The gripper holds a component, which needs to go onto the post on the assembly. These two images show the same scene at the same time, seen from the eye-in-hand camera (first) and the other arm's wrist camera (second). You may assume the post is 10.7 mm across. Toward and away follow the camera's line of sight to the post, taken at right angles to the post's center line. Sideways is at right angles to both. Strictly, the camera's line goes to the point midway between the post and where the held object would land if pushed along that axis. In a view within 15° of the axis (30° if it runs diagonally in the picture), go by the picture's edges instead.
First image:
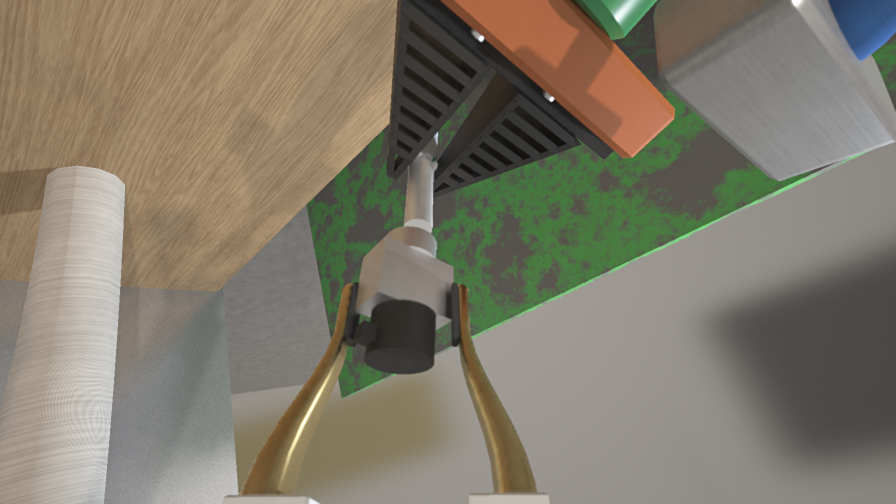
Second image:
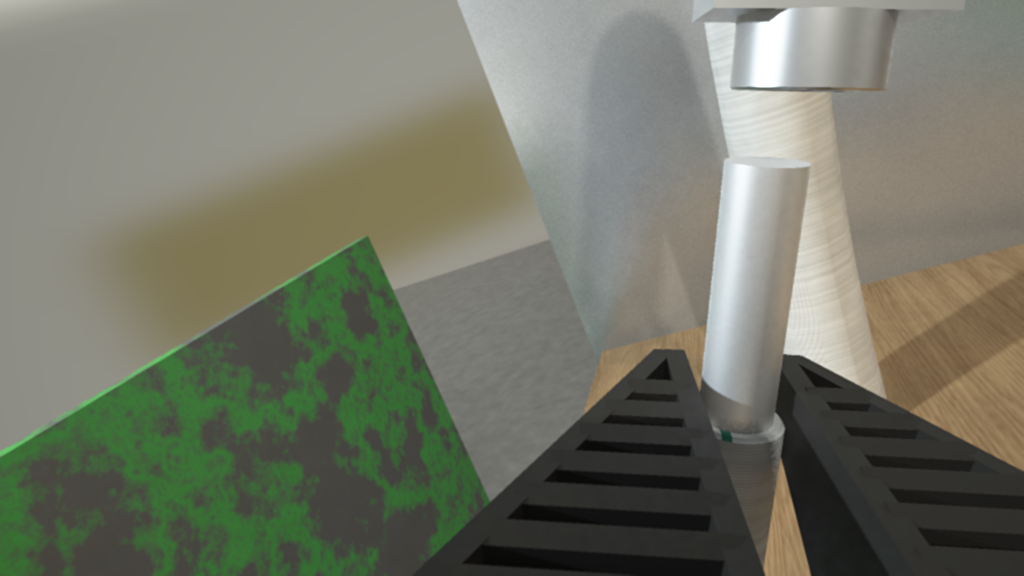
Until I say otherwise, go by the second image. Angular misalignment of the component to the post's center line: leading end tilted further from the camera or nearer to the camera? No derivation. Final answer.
Nearer

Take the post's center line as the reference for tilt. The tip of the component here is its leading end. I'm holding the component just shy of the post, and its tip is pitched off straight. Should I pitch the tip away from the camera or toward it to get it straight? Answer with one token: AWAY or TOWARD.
AWAY

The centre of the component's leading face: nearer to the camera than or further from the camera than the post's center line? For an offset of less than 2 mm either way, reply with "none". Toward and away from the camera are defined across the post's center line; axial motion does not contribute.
none
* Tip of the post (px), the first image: (417, 228)
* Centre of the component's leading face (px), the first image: (411, 242)
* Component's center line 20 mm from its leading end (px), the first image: (406, 290)
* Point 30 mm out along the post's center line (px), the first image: (414, 296)
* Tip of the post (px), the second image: (766, 161)
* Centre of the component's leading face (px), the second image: (804, 90)
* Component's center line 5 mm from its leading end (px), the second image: (810, 48)
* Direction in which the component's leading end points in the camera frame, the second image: [-0.02, 0.96, 0.27]
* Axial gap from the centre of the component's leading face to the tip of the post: 9.1 mm
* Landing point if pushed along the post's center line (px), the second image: (794, 163)
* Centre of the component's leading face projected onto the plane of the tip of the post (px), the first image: (412, 223)

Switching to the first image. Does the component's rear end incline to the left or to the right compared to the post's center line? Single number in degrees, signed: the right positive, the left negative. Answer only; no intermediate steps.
-1

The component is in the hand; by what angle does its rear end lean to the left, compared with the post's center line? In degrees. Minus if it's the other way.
1
